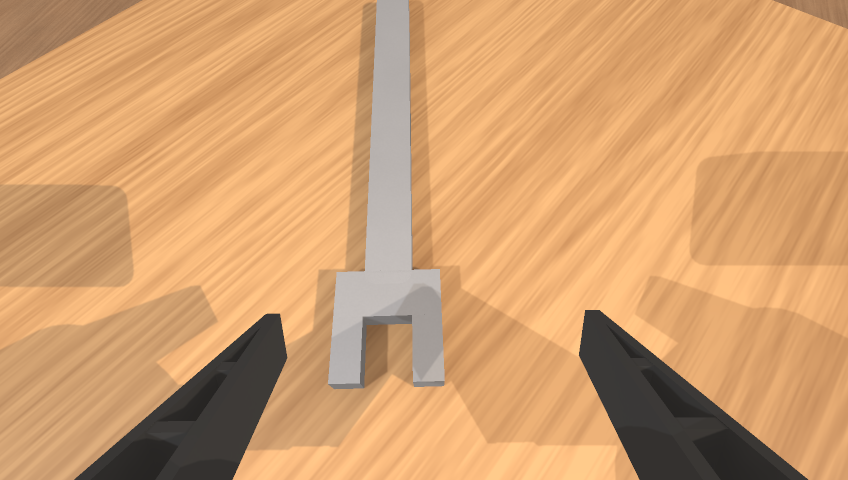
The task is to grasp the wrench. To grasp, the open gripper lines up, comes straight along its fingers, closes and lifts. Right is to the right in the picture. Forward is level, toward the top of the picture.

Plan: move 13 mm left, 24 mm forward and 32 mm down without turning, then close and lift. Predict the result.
It slips out as the fingers close.

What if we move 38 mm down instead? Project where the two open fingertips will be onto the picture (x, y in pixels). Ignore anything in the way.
(320, 368) and (545, 366)
